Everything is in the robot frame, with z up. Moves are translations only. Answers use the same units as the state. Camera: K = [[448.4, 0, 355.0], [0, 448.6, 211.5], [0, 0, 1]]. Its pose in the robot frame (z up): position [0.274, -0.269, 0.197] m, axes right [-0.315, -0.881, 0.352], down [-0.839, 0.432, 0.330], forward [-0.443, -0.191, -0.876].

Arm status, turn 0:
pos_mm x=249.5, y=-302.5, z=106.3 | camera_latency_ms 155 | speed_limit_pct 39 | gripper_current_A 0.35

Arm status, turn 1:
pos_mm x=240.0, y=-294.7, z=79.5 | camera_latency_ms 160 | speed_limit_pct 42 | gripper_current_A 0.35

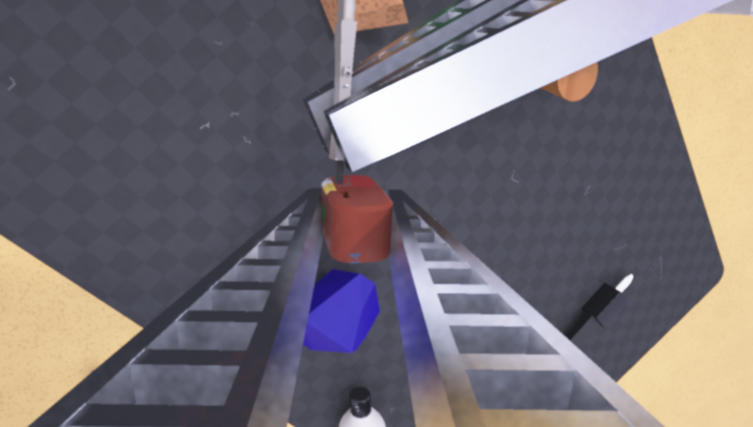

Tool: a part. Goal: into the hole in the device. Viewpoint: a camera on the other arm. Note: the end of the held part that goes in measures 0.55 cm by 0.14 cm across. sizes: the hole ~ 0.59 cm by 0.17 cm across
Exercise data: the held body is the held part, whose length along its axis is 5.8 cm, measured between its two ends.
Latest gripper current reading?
0.35 A
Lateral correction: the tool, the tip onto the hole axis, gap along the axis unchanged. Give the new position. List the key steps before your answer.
Now at x=240.0, y=-294.7, z=79.5
Move by x=-0.5, y=-1.0, z=2.7
x: 240.0 - 0.5 = 239.5
y: -294.7 - 1.0 = -295.7
z: 79.5 + 2.7 = 82.2
So: x=239.5, y=-295.7, z=82.2
